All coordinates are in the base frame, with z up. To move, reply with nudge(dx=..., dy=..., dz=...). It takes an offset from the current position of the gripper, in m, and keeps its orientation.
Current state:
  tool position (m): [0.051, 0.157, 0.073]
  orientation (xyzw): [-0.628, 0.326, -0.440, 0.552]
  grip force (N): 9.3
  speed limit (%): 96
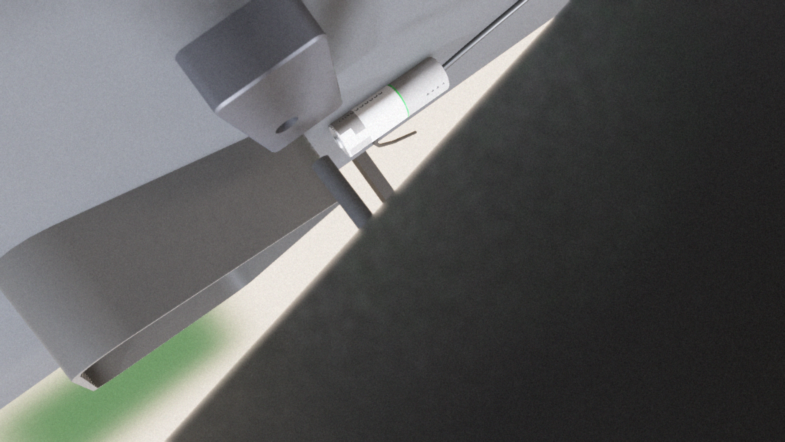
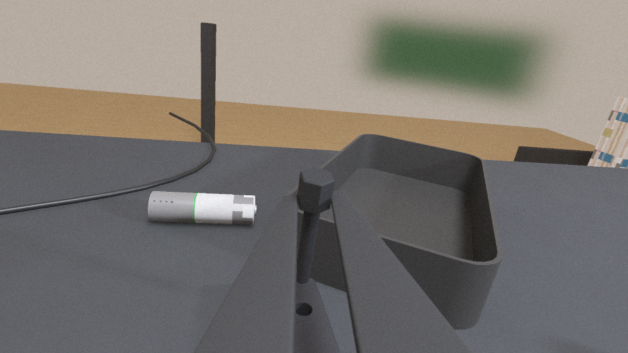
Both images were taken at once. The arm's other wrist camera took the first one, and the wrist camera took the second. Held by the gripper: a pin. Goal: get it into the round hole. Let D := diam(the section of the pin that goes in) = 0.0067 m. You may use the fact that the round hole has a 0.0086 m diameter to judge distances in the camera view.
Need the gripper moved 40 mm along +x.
nudge(dx=0.040, dy=0.000, dz=0.000)
